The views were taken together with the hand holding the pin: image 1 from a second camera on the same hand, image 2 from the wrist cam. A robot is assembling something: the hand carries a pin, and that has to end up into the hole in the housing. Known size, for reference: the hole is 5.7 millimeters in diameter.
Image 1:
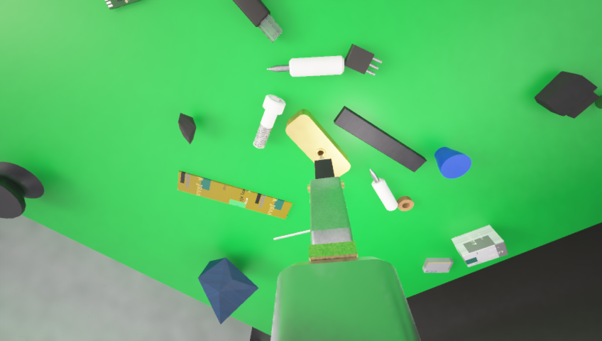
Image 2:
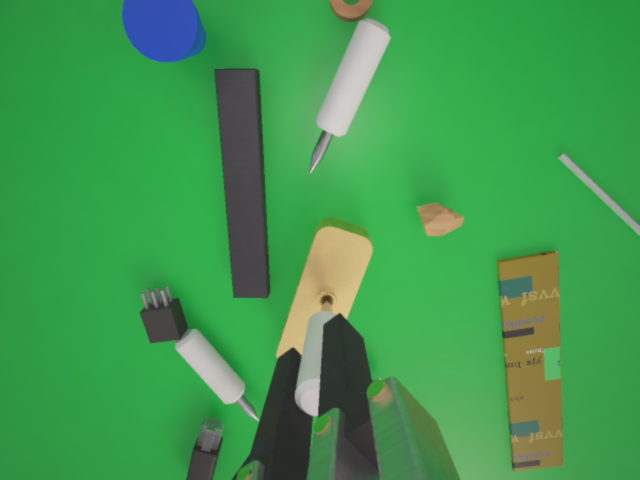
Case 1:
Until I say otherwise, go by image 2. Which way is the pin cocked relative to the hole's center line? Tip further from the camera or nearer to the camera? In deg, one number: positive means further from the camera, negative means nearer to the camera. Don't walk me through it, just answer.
-1.0
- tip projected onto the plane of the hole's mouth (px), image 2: (327, 299)
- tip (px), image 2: (327, 301)
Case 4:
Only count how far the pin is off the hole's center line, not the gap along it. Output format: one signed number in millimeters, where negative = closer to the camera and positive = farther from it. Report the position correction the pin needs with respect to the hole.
0.8
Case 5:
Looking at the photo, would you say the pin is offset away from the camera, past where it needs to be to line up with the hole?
No
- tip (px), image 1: (321, 154)
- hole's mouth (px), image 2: (326, 301)
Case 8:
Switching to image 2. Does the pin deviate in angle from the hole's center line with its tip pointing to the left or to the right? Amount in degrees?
right, 1.2°
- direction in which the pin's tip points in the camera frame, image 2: [0.06, -0.32, 0.94]
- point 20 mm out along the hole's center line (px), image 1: (321, 164)
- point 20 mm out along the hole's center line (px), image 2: (325, 324)
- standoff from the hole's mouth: 1.1 mm
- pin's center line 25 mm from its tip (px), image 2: (324, 331)
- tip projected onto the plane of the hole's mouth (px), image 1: (321, 154)
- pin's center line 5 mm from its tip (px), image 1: (321, 157)
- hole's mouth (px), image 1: (320, 153)
